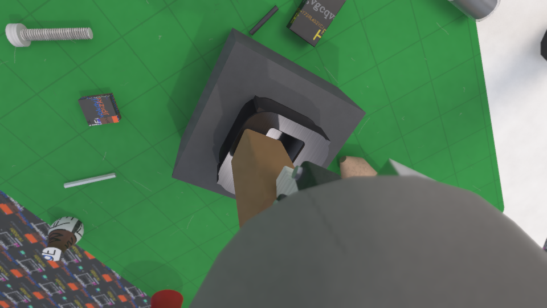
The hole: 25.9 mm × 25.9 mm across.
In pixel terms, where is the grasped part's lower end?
[256, 152]
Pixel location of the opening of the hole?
[278, 151]
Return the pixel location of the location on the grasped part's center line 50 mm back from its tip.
[269, 194]
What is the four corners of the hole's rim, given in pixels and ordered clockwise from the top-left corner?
[271, 127], [305, 143], [285, 173], [251, 160]
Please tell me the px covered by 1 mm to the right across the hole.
1.5
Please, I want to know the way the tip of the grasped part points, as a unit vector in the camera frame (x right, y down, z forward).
[-0.18, -0.42, 0.89]
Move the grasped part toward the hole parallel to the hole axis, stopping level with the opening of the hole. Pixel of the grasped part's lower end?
[255, 149]
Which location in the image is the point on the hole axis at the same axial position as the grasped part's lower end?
[279, 154]
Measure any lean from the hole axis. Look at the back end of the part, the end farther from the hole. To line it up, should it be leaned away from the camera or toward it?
Away
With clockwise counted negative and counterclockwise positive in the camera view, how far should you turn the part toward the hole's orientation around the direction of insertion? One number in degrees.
-4°
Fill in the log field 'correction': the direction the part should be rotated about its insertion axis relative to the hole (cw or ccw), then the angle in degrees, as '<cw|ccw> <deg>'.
cw 4
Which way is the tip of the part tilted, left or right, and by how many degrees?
Left, 3 degrees
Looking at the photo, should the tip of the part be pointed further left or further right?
It should be pointed further right.
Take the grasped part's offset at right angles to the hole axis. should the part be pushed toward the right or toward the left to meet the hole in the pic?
toward the right
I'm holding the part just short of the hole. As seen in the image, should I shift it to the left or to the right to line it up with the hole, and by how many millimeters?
To the right, 13.9 mm
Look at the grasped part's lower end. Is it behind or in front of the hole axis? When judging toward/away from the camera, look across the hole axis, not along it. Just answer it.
in front
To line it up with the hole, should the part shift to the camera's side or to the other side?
the other side
